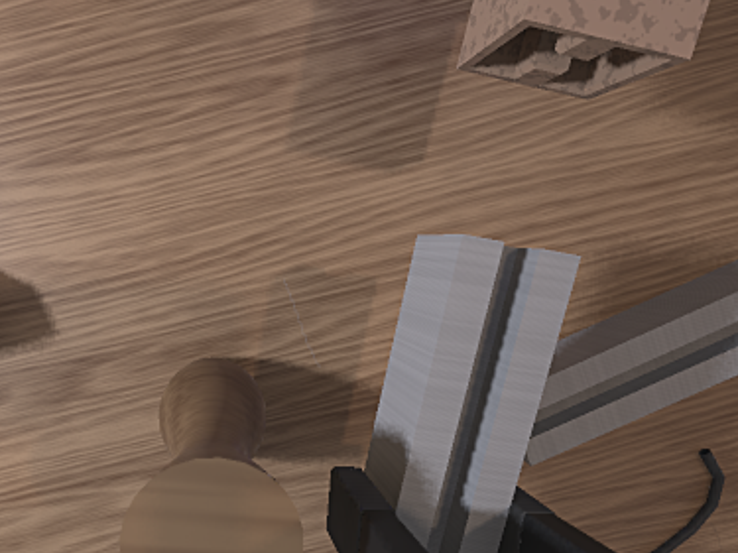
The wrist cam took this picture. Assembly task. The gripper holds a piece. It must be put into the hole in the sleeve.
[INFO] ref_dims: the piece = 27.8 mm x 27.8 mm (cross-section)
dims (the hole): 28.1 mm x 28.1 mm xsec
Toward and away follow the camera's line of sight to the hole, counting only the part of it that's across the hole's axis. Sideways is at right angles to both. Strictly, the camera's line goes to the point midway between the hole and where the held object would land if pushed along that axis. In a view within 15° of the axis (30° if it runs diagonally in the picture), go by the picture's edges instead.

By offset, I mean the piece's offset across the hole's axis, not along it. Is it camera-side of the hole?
No.

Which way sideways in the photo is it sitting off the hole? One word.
left

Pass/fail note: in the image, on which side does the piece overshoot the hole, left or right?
Left
